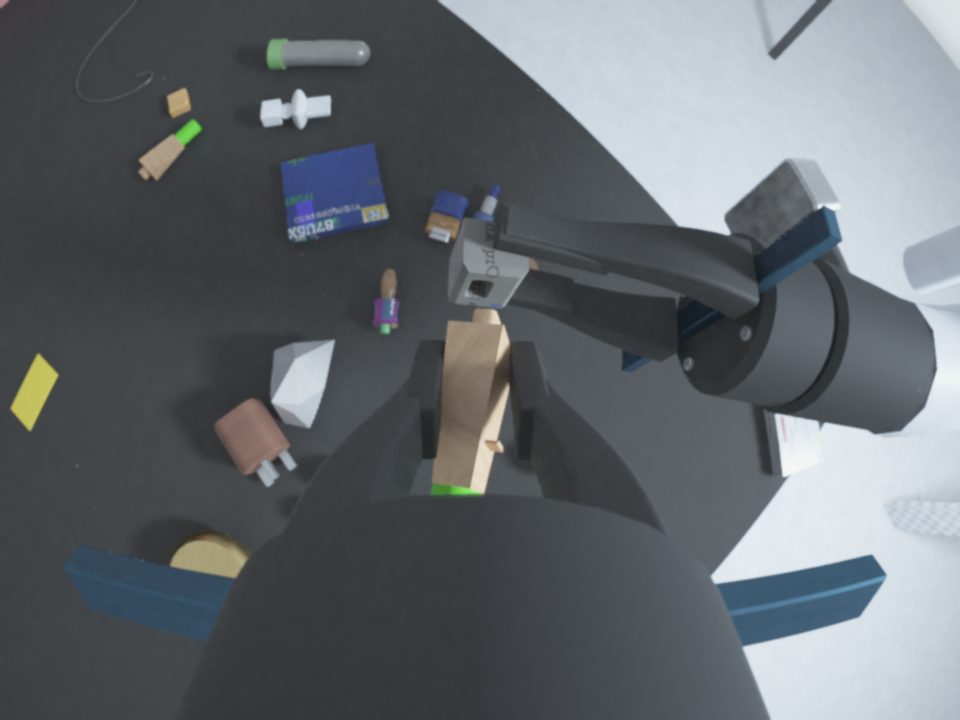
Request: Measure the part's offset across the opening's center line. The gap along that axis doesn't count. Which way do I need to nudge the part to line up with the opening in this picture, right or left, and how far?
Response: Left, 2.7 mm
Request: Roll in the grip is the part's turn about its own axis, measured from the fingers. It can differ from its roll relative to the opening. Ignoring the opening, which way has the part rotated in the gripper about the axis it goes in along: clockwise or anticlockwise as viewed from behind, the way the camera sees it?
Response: anticlockwise
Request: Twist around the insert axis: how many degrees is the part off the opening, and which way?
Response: 24°, counterclockwise
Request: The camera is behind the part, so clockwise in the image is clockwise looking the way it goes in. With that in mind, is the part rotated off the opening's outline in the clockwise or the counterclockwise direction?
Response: It's rotated off in the counterclockwise direction.
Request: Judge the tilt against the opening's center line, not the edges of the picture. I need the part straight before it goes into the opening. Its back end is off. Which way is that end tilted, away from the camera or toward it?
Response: Toward the camera.
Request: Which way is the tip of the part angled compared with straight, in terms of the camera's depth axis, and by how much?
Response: Away from the camera, 3°
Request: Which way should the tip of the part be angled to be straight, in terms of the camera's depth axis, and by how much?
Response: Toward the camera, 3°
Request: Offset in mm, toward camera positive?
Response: 10.0 mm
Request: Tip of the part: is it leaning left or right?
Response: Right.
